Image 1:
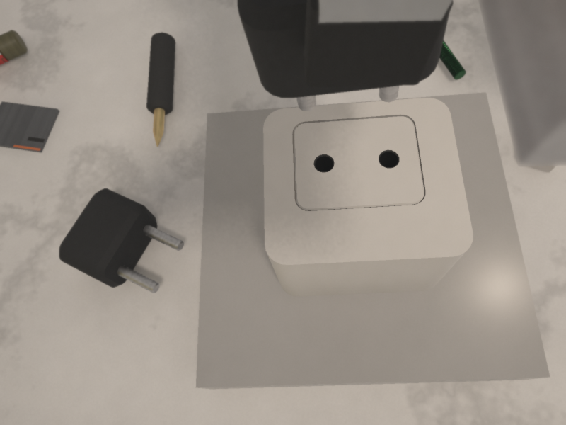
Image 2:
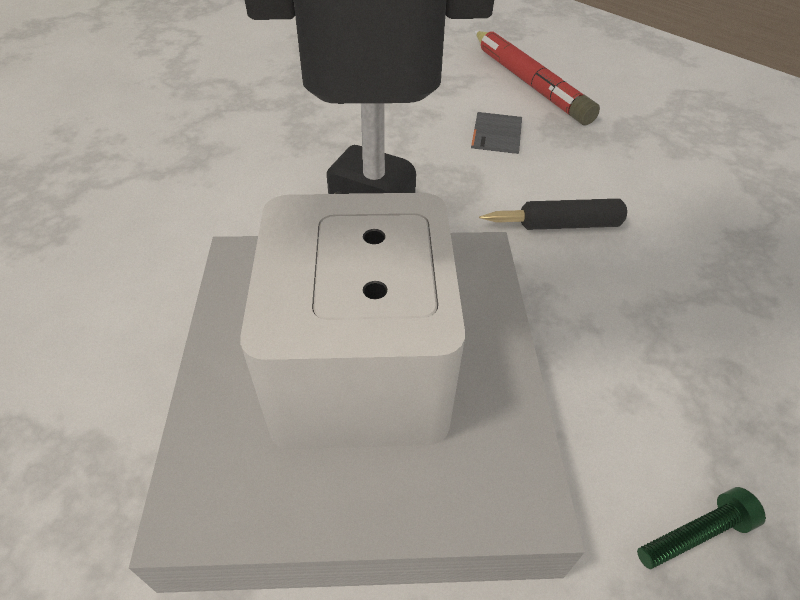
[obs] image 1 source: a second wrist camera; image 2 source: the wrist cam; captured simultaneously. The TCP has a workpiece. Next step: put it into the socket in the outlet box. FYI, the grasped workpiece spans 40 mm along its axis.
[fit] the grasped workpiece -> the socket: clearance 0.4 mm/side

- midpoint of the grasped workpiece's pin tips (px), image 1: x=347, y=100
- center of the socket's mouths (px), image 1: x=356, y=161
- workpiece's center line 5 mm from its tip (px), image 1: x=346, y=87
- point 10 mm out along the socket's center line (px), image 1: x=358, y=144
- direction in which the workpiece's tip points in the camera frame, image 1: [0.16, 0.36, 0.92]
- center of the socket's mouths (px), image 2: x=374, y=262
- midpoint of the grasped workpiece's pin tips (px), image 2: x=373, y=150
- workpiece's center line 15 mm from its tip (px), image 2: x=372, y=83
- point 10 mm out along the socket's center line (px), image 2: x=373, y=232
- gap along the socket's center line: 30.4 mm
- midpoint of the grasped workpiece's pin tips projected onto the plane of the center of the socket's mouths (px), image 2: x=375, y=252
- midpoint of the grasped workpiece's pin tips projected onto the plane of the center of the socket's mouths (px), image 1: x=343, y=161
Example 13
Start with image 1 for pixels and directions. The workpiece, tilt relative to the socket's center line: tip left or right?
right
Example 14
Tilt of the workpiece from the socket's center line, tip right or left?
right
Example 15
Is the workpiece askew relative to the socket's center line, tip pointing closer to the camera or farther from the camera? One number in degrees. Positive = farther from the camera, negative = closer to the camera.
+1
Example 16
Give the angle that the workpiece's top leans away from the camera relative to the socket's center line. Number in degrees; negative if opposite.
-1
